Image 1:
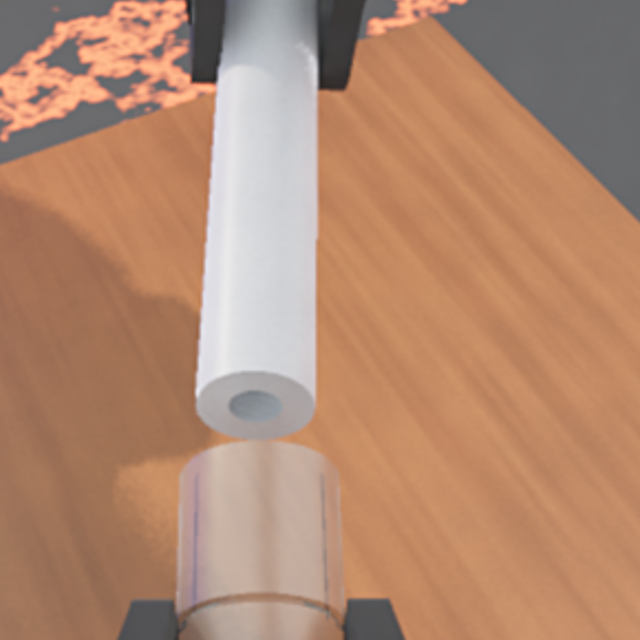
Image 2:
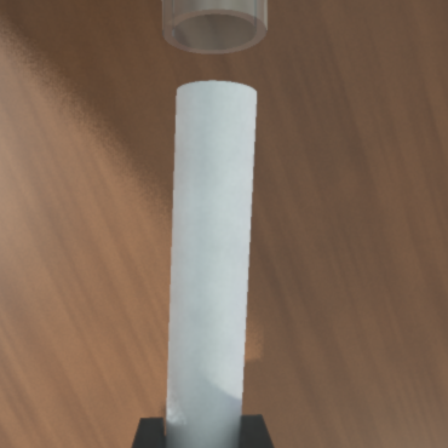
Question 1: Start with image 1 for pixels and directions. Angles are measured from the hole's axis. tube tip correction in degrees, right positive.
2
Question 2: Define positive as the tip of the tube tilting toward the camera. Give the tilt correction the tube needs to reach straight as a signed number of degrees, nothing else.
-3
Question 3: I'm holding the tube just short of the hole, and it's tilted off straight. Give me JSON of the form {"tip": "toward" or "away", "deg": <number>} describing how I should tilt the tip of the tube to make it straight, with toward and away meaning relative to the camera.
{"tip": "away", "deg": 3}
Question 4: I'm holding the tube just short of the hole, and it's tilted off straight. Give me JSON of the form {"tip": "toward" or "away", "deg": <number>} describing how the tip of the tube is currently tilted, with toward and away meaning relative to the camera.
{"tip": "toward", "deg": 3}
